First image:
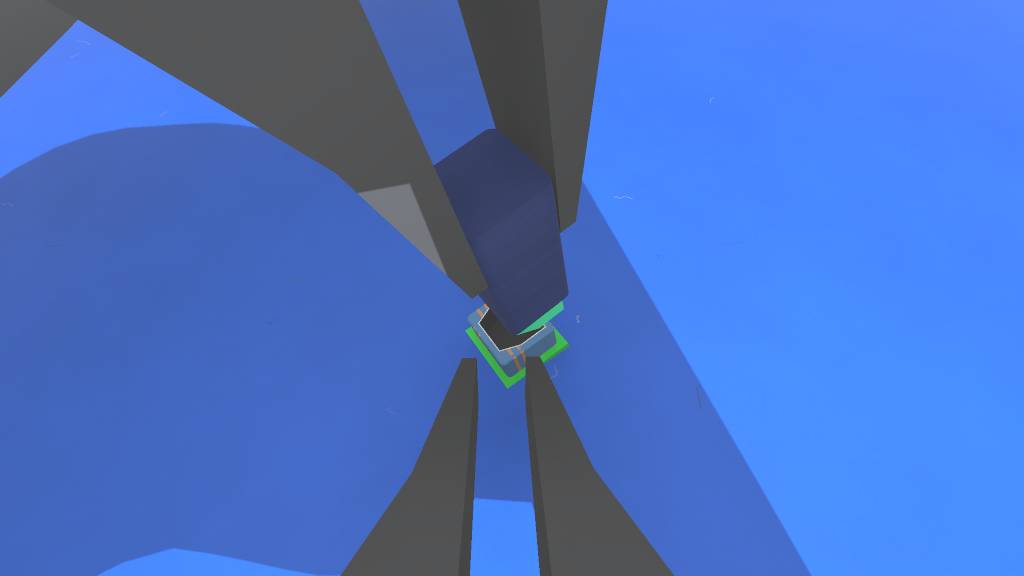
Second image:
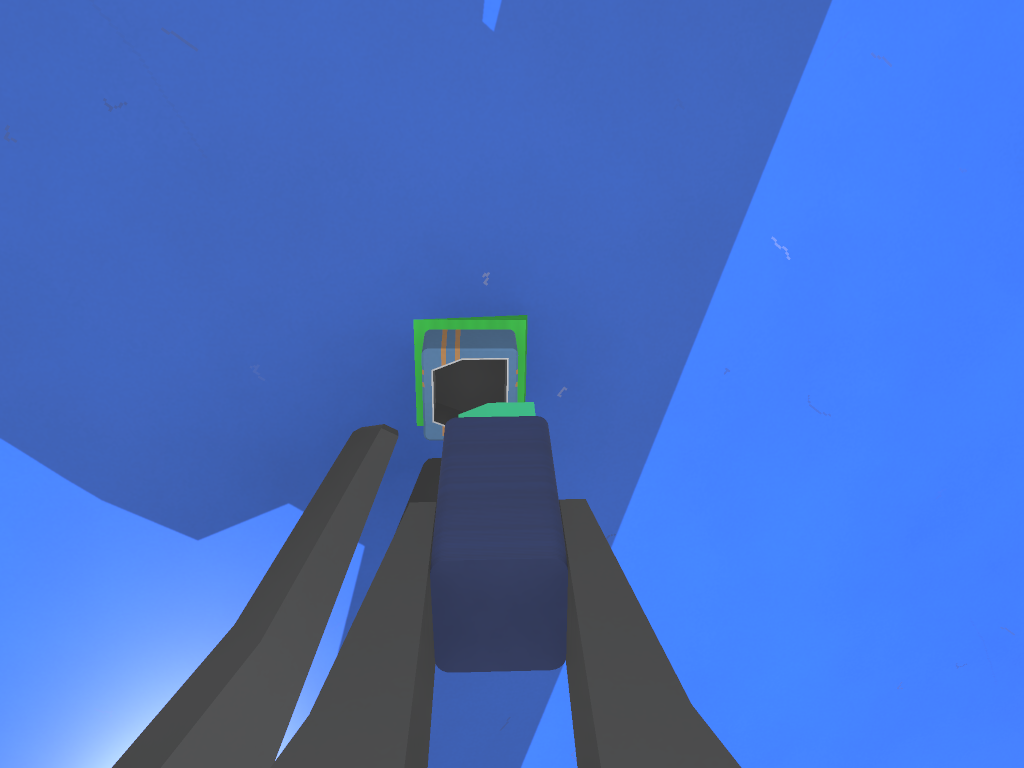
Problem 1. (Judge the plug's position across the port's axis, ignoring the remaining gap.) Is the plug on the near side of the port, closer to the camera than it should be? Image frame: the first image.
Yes

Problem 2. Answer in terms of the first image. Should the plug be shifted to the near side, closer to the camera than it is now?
No

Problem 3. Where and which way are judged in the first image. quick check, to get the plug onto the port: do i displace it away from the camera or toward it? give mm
away from the camera, 2.2 mm

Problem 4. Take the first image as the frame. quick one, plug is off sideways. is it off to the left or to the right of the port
to the right

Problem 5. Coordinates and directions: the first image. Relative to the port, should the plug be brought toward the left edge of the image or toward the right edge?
It should be brought toward the left edge.

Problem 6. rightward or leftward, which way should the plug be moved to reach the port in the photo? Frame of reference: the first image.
leftward
